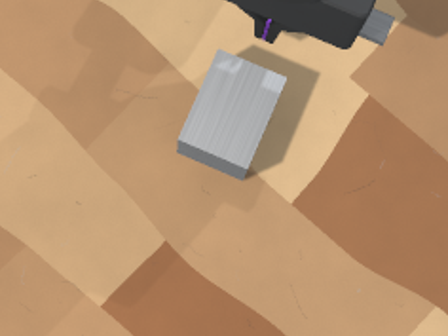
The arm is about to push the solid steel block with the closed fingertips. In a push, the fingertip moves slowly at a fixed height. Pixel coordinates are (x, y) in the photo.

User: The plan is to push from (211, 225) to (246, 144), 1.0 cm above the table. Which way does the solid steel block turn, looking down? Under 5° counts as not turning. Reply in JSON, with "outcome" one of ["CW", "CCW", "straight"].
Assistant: {"outcome": "CCW"}

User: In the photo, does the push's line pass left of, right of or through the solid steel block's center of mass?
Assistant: Right of it

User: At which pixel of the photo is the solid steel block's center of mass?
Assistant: (230, 116)

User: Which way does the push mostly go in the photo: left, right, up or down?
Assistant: up
